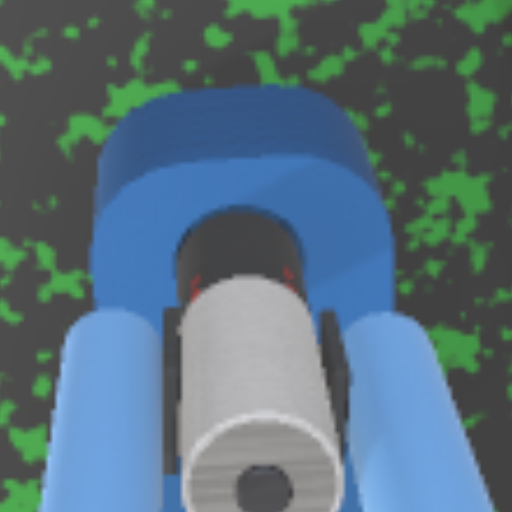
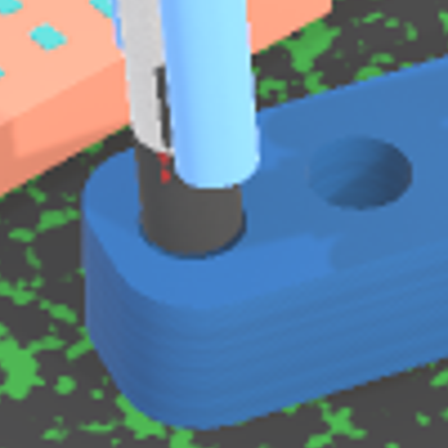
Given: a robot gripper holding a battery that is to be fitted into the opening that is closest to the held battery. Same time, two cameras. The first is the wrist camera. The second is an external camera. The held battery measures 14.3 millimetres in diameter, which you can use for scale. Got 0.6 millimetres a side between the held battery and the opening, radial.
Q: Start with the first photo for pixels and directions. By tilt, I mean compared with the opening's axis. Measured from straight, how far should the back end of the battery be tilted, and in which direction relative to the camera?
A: 4°, away from the camera
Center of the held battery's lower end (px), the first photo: (238, 267)
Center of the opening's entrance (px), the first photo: (239, 265)
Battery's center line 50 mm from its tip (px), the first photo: (263, 487)
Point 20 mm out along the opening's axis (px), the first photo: (249, 349)
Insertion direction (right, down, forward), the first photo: [-0.02, -0.45, 0.89]
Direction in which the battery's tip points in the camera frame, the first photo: [-0.01, -0.39, 0.92]
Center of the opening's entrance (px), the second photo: (192, 222)
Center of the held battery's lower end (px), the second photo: (192, 220)
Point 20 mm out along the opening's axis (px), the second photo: (191, 116)
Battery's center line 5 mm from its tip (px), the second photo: (190, 195)
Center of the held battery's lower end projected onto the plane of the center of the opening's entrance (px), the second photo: (192, 223)
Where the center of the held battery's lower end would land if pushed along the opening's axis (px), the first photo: (238, 265)
